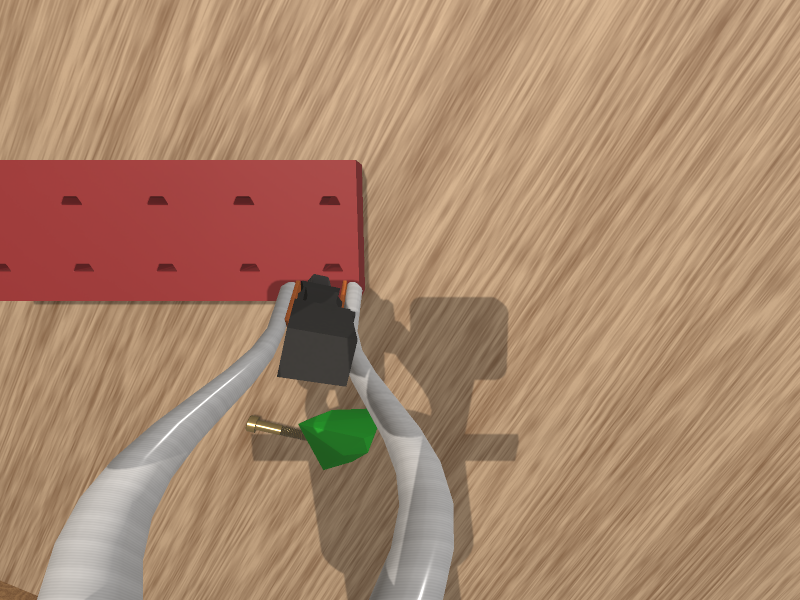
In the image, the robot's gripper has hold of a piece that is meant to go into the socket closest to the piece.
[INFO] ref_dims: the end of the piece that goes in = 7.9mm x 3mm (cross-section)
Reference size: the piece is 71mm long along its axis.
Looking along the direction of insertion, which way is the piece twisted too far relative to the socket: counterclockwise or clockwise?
clockwise
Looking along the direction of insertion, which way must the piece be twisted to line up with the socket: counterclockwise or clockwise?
counterclockwise
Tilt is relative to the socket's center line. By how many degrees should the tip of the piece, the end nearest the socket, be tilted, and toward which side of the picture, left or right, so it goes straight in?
12° to the right
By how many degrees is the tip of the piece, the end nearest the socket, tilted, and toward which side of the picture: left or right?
12° to the left
